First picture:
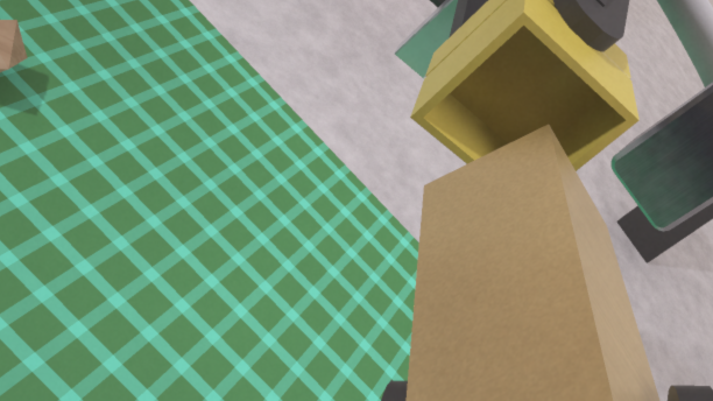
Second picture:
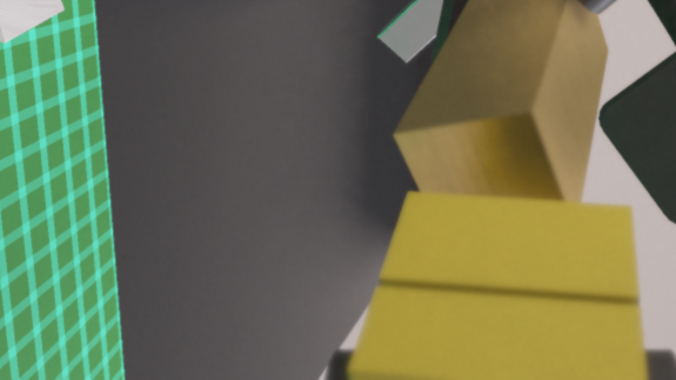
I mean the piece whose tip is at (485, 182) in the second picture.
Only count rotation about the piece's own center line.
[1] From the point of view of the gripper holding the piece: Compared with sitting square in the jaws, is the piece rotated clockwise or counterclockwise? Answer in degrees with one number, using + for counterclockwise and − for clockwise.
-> 27
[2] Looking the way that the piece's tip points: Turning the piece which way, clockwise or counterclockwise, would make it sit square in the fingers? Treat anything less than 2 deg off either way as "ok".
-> Clockwise
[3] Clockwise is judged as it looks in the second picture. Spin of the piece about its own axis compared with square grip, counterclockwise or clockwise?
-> Clockwise
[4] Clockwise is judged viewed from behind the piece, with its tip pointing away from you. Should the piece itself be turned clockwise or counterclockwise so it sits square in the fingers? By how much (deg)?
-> Clockwise, 27 deg
